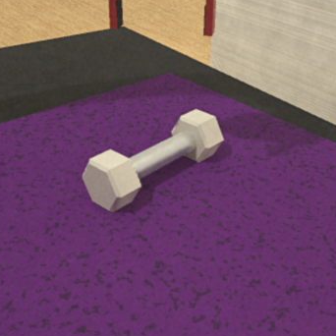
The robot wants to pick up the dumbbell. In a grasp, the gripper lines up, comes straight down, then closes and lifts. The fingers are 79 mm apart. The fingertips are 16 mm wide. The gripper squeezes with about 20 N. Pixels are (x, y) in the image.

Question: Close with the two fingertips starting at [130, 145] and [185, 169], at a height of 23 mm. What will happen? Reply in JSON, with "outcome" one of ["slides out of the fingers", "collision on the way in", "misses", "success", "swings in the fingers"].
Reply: {"outcome": "success"}
